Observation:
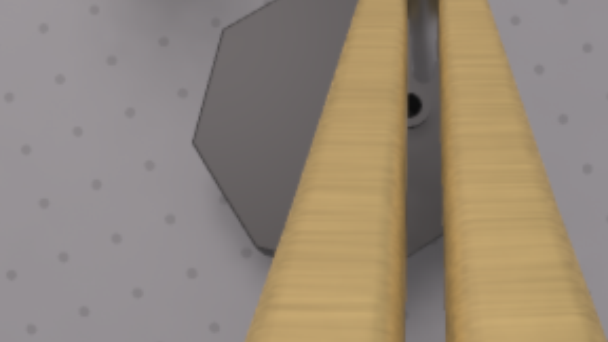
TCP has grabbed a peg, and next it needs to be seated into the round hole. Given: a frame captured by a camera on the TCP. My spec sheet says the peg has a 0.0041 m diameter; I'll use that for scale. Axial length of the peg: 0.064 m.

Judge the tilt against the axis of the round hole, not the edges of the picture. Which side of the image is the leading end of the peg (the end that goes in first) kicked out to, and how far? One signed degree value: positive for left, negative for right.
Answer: -5.5°
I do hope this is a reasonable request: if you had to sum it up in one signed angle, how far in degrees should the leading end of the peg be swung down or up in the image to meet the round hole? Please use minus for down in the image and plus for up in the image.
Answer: -1.7°
